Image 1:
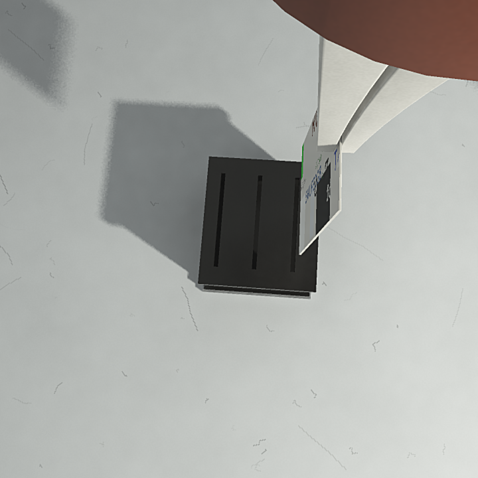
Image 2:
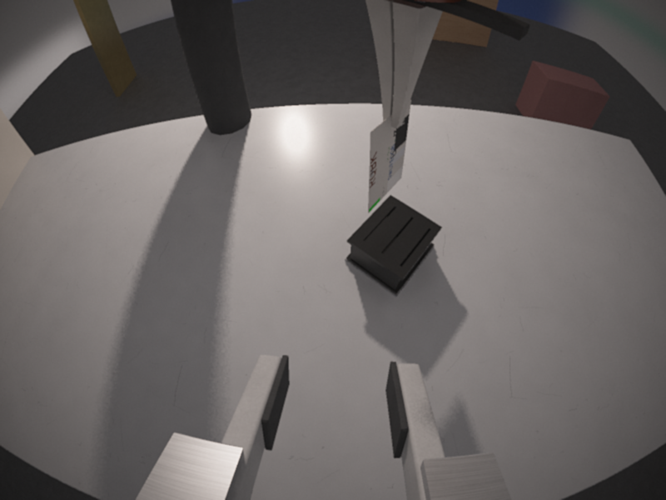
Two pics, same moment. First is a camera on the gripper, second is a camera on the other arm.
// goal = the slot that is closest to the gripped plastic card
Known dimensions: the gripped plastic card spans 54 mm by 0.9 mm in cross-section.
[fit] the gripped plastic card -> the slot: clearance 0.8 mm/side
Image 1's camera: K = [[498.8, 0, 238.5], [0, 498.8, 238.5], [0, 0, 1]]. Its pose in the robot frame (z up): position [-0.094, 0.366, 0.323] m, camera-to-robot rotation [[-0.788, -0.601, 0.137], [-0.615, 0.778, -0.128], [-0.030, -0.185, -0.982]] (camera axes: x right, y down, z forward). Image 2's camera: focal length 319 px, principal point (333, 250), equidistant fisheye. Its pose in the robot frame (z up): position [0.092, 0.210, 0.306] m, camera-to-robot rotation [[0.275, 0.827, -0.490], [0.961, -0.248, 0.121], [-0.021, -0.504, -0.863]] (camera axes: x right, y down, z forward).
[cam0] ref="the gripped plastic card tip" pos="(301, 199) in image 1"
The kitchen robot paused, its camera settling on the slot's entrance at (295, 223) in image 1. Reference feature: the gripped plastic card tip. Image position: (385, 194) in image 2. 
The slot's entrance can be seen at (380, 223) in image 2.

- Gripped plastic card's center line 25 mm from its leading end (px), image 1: (309, 184)
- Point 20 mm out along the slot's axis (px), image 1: (298, 215)
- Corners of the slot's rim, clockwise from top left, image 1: (295, 177), (299, 177), (294, 272), (290, 271)
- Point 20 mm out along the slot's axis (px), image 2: (382, 211)
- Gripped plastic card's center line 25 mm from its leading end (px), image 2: (387, 174)
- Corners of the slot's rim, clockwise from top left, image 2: (394, 206), (396, 207), (365, 241), (363, 240)
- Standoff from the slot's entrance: 47.2 mm
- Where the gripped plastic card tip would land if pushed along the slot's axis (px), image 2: (380, 224)
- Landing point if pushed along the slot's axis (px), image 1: (293, 221)

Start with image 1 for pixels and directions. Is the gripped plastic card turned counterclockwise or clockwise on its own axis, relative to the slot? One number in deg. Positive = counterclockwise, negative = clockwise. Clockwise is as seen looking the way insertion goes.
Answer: 1

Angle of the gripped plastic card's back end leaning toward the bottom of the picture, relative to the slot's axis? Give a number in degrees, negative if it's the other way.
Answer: 0

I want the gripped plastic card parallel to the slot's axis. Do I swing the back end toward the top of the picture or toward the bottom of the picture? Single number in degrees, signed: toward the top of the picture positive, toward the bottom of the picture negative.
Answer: 0

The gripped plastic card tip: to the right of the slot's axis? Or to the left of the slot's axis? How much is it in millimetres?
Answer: Left, 0.6 mm

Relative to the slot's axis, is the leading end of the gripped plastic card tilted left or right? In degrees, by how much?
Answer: Left, 3°

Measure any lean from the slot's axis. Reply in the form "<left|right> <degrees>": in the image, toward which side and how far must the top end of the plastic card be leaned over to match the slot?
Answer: left 3

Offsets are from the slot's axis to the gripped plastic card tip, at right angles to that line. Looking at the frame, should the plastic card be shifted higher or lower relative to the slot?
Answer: Lower
